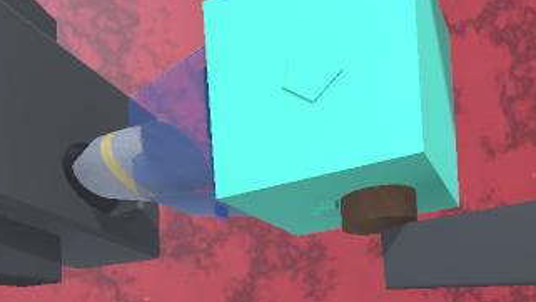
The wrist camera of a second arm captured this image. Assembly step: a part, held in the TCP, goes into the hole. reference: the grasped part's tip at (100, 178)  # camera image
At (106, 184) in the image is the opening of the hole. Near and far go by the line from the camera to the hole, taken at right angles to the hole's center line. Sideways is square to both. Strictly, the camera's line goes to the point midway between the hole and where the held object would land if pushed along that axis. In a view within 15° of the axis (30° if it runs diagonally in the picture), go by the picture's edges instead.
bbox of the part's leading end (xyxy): [73, 157, 124, 198]
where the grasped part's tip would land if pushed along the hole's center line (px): (98, 179)
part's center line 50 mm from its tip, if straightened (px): (330, 130)
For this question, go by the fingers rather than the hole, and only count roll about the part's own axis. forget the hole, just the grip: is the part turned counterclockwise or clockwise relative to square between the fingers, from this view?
clockwise
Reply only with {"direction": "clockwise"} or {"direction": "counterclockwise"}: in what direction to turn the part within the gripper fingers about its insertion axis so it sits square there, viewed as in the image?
{"direction": "counterclockwise"}
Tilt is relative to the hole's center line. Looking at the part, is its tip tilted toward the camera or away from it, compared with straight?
away
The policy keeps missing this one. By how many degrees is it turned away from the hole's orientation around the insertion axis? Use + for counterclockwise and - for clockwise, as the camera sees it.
3°
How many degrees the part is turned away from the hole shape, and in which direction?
3° counterclockwise
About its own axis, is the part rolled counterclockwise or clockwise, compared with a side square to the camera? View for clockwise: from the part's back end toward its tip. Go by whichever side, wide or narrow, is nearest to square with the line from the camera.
clockwise
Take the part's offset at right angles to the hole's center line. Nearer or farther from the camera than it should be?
nearer
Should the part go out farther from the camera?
Yes
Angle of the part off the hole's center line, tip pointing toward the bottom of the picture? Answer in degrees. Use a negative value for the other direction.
3
